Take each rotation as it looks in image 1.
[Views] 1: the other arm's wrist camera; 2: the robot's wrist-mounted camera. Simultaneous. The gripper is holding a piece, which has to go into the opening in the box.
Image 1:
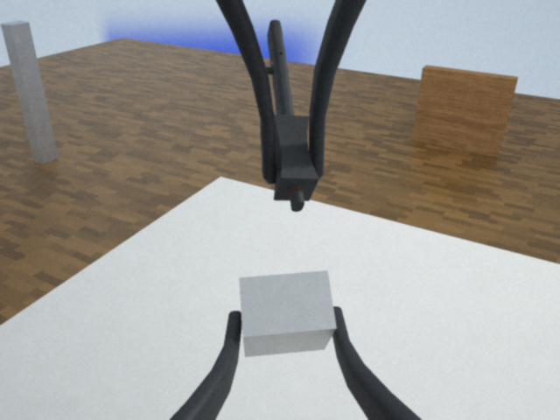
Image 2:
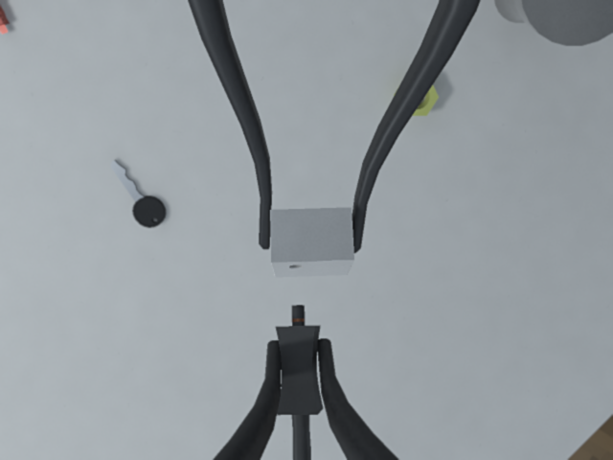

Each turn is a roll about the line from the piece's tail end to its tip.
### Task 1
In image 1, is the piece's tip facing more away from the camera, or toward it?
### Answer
toward
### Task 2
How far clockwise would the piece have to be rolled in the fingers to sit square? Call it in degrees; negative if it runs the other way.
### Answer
-10
